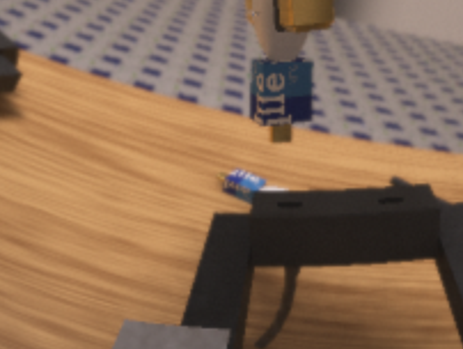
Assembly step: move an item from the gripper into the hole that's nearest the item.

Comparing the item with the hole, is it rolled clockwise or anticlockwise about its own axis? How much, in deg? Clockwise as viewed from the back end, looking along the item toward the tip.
Can't tell exactly from this view: somewhere between 10.0° anticlockwise and 54.0° anticlockwise. A closer look or another angle would help.
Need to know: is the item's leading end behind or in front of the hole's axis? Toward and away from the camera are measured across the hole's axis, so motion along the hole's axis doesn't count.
in front
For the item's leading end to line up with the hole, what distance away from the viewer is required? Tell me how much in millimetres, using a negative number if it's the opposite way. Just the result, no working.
+4
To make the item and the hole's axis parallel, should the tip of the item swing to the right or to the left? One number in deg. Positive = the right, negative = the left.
+2.8
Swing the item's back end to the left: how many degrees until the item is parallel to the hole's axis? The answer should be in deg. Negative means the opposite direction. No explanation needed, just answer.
+2.8
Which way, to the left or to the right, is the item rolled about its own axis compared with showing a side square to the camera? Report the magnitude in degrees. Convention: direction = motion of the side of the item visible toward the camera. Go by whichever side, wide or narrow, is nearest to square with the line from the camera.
Hard to tell from this view: probably between 2.0° left and 42.0° right. I'd look again from closer, or from another side.
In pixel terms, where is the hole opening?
[289, 204]
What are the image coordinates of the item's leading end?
[280, 141]
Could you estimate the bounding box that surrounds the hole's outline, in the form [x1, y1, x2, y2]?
[276, 201, 302, 207]
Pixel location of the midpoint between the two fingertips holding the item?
[287, 27]
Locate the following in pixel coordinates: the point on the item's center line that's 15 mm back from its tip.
[281, 79]
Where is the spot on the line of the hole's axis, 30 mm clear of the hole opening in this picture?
[285, 94]
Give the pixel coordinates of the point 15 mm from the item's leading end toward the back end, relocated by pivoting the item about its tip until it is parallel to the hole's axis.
[278, 81]
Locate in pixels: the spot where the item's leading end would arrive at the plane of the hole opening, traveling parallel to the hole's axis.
[284, 212]
